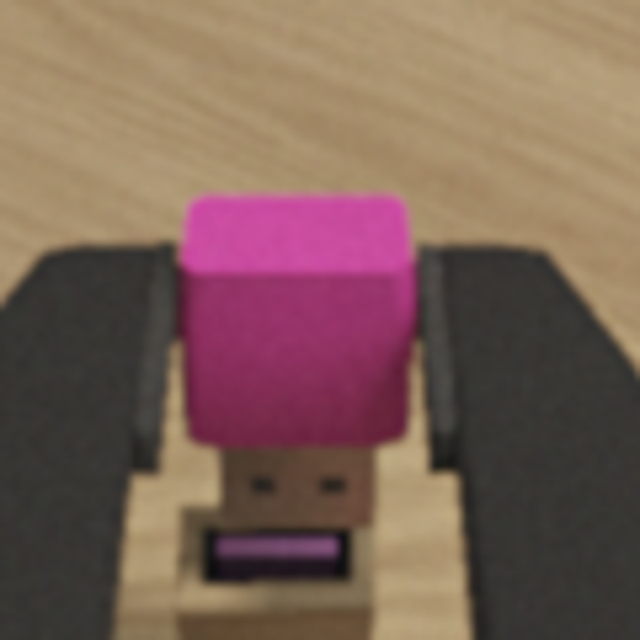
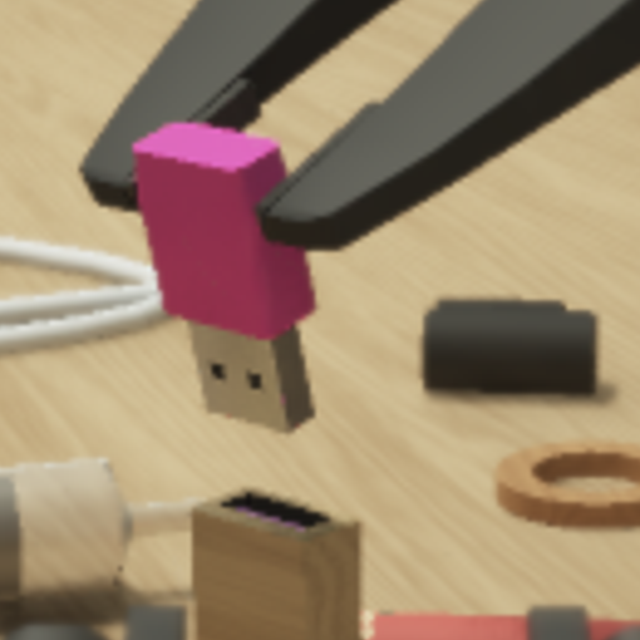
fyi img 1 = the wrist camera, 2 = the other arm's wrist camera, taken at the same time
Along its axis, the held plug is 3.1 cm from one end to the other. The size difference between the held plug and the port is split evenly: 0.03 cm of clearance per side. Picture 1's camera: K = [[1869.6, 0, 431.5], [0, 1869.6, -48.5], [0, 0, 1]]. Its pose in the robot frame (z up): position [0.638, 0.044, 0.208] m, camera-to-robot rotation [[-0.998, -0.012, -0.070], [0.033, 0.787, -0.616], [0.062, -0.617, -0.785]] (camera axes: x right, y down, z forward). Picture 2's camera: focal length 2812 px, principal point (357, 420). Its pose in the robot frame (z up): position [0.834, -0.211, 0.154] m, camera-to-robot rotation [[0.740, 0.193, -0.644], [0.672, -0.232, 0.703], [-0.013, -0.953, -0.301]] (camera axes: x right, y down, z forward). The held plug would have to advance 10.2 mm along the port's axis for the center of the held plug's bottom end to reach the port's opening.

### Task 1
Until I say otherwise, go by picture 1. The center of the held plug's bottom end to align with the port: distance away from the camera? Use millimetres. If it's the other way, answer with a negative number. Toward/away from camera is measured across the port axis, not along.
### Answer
0.0
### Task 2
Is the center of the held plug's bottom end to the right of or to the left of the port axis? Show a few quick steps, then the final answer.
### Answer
Lower end at (299, 505), port at (277, 554)
Gap along the axis ≈ 10.2 mm
Pushed straight in, it lands at (298, 553)
Its miss has a component of 21.3 px to the right
Scale that way ≈ 12.23 px/mm
Offset = 21.3 / 12.23 = 1.7 mm
Final answer: right
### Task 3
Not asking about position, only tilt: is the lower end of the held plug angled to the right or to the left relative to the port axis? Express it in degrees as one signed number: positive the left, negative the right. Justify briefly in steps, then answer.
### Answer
Lower end at (299, 505)
30 mm back along its center line: (296, 238)
If it were straight, that would be at (302, 328)
The difference has a component of 5.6 px to the left
At about 15.07 px/mm, that's 5.6 / 15.07 = 0.4 mm
Its rear end leans asin(0.4 / 30) = 1° that way, so its lower end points to the right
Final answer: -1
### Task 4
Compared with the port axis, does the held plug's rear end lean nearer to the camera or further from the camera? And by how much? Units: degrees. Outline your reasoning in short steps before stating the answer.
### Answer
If it were straight, the held plug would be seen about 22° from end-on
It's seen about 35° from end-on
Its rear end leans 35 - 22 = 13° further from the camera, so its lower end points nearer to the camera
Final answer: 13° further
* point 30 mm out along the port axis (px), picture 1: (275, 396)
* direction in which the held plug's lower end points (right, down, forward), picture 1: [-0.04, 0.79, 0.62]
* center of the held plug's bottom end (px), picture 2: (260, 414)
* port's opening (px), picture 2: (275, 510)
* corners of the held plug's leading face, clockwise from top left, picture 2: (205, 412), (234, 393), (317, 416), (288, 436)
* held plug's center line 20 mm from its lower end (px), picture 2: (225, 241)
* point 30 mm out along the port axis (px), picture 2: (268, 231)
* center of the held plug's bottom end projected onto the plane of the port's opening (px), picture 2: (263, 507)
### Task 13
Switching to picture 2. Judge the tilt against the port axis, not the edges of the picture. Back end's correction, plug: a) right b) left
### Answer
a
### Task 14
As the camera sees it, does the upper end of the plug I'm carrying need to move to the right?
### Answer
Yes
